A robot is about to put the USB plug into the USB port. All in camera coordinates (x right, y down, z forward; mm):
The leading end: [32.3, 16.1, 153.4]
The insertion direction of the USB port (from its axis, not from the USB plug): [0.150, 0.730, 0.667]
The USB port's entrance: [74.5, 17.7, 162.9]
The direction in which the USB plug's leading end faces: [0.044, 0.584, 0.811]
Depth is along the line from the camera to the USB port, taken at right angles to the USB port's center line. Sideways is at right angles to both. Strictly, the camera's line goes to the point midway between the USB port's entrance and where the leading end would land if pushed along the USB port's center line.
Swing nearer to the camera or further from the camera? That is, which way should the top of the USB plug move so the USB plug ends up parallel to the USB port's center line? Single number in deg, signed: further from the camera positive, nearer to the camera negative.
+9

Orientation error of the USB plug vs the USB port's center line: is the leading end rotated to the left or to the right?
left

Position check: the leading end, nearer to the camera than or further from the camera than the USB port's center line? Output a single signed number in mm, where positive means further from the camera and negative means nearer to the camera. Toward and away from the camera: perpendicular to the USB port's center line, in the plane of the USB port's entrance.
-18.5

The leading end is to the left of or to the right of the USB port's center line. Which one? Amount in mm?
36.7 mm left
